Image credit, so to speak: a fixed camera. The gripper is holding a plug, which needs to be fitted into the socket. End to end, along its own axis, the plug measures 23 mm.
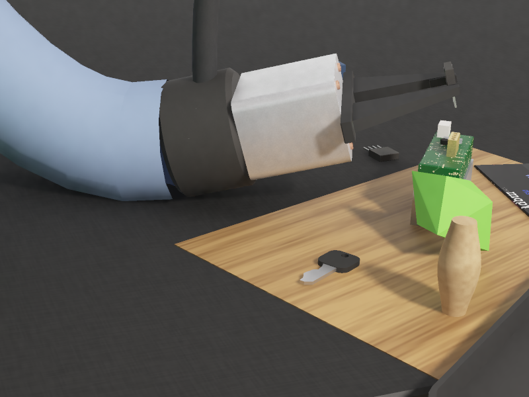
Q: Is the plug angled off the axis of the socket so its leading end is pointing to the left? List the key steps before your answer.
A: Leading end at (454, 104)
20 mm back along its center line: (448, 70)
If it were straight, that would be at (458, 69)
The difference has a component of 9.7 px to the left
At about 1.85 px/mm, that's 9.7 / 1.85 = 5.2 mm
Its upper end leans asin(5.2 / 20) = 15° that way, so its leading end points to the right
=> no
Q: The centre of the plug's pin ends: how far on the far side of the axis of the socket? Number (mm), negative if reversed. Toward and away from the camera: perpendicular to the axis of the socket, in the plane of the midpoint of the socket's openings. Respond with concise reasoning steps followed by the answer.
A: Leading end at (454, 104), socket at (454, 136)
Gap along the axis ≈ 18.3 mm
Pushed straight in, it lands at (451, 135)
Its miss has a component of 0.1 px further from the camera
Scale that way ≈ 0.53 px/mm
Offset = 0.1 / 0.53 = 0.2 mm
=> 0.2
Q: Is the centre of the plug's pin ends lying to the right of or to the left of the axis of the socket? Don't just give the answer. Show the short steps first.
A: Leading end at (454, 104), socket at (454, 136)
Gap along the axis ≈ 18.3 mm
Pushed straight in, it lands at (451, 135)
Its miss has a component of 2.8 px to the left
Scale that way ≈ 1.81 px/mm
Offset = 2.8 / 1.81 = 1.5 mm
=> left
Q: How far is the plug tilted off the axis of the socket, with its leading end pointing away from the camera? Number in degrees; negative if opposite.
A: 4
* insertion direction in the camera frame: [-0.04, 0.93, 0.37]
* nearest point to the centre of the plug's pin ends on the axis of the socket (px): (457, 104)
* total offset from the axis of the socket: 1.5 mm
